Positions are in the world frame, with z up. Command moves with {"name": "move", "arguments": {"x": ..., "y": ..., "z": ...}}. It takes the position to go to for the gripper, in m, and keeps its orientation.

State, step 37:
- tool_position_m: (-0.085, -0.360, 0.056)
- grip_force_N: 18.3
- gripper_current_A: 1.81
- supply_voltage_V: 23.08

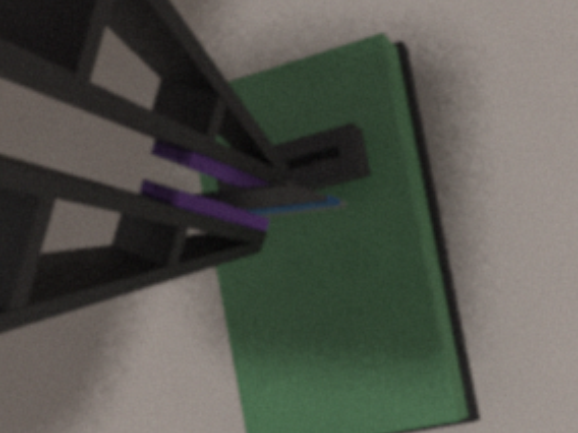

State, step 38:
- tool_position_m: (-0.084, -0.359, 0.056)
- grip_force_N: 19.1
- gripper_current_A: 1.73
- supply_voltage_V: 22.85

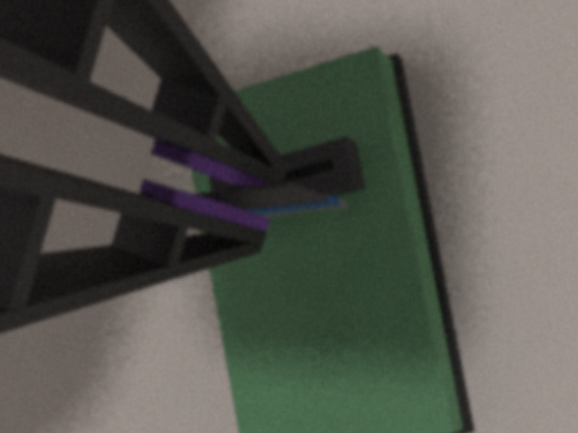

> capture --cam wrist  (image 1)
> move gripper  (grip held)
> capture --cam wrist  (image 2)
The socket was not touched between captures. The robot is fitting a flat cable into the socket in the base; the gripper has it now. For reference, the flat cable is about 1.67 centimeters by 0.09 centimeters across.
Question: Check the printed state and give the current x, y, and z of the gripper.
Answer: (-0.084, -0.359, 0.056)

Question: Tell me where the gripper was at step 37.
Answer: (-0.085, -0.360, 0.056)

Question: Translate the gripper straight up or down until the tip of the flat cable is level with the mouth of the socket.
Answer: {"name": "move", "arguments": {"x": -0.084, "y": -0.359, "z": 0.054}}
